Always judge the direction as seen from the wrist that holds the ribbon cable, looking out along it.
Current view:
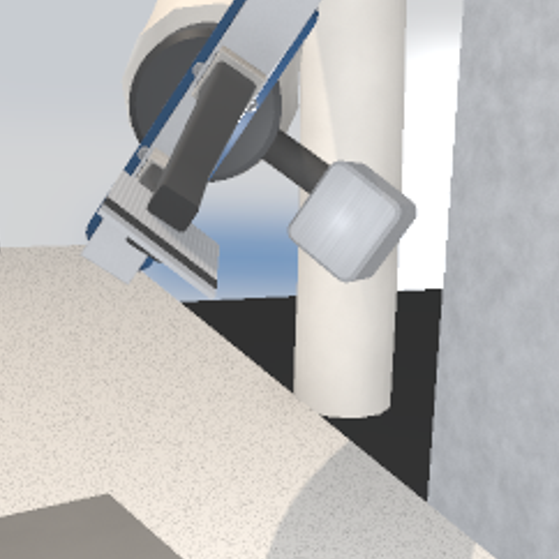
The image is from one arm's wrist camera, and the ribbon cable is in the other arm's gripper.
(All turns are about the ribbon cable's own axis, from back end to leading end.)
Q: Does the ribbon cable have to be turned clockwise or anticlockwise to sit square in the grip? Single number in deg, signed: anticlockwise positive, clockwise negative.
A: -5

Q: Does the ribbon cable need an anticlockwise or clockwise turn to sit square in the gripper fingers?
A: clockwise
